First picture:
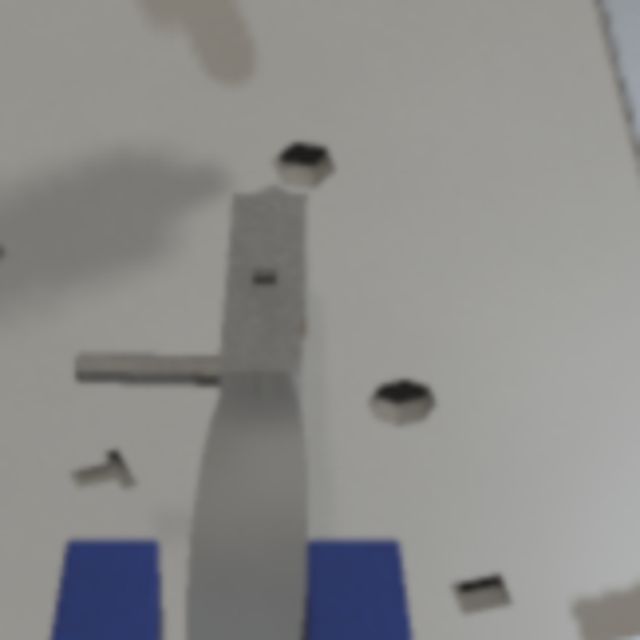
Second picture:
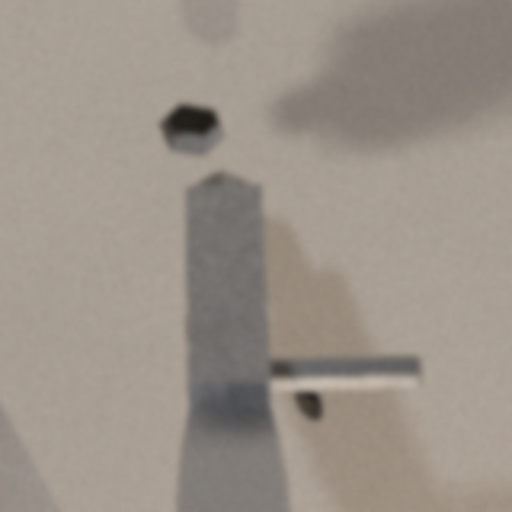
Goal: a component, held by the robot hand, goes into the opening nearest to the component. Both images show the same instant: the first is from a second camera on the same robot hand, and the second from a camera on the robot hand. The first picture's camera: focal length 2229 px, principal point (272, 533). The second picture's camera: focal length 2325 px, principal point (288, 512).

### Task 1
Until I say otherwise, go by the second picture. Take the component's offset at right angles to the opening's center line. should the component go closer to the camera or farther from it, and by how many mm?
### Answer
closer to the camera, 0.9 mm
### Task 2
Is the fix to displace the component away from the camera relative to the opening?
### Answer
No
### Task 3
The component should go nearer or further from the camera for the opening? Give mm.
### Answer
Nearer, 0.9 mm.
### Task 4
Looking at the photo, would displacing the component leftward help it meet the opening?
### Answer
Yes
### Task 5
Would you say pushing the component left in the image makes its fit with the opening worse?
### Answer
No
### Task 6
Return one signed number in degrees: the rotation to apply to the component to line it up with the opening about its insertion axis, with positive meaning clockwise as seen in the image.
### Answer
-18
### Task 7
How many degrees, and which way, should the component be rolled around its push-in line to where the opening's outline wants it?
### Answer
18° counterclockwise.
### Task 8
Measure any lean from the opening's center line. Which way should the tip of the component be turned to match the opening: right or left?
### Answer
Right
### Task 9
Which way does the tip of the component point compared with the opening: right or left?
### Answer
Left
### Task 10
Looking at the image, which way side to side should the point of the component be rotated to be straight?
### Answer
Right
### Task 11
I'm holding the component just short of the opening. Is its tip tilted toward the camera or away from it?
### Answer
Toward the camera.
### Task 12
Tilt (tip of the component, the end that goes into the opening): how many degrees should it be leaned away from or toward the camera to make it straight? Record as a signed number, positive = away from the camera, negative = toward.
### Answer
4°
